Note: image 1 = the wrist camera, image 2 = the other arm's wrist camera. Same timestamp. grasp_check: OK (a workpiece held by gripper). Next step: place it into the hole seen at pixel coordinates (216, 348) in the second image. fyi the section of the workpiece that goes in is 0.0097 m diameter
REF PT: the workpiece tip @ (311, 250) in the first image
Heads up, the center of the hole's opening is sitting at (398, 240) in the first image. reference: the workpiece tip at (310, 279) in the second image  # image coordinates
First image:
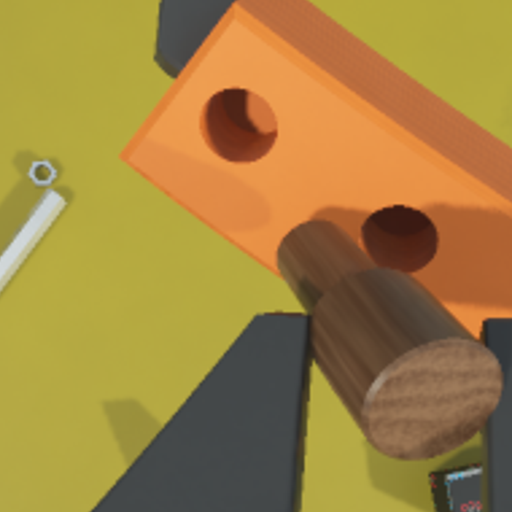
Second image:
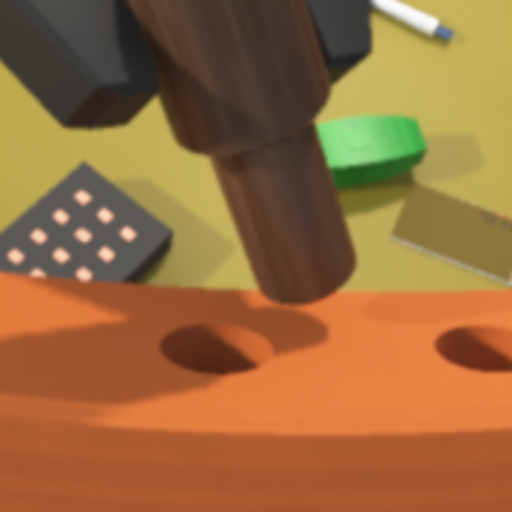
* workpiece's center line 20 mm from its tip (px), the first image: (371, 327)
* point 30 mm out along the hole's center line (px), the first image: (387, 361)
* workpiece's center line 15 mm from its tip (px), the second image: (266, 152)
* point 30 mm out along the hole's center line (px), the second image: (239, 19)
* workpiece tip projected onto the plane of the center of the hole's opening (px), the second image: (305, 321)
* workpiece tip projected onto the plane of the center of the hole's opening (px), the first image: (315, 236)
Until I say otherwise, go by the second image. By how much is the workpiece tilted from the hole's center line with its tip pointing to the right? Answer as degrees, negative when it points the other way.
20
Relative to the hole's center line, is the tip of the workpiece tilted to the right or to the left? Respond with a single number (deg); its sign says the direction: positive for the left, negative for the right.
-20
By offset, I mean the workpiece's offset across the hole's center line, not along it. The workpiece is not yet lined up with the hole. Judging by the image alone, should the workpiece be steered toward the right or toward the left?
Toward the left
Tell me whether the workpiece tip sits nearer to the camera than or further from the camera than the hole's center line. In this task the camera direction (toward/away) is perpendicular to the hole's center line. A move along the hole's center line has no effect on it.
further
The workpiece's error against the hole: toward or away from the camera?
Away
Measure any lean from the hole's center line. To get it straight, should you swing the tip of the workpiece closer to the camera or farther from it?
closer
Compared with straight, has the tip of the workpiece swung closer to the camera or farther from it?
farther
